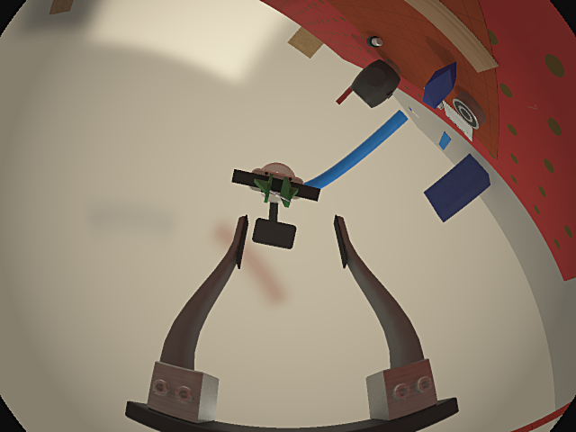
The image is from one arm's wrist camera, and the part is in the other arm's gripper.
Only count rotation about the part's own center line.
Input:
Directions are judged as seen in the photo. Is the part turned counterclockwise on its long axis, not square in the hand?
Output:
No
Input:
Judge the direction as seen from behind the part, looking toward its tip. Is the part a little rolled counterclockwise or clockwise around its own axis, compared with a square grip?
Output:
Counterclockwise
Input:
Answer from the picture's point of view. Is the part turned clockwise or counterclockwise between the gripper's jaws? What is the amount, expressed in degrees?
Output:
Clockwise, 16°
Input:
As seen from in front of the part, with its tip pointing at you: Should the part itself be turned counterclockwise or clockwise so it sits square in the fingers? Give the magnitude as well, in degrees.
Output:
Counterclockwise, 16°
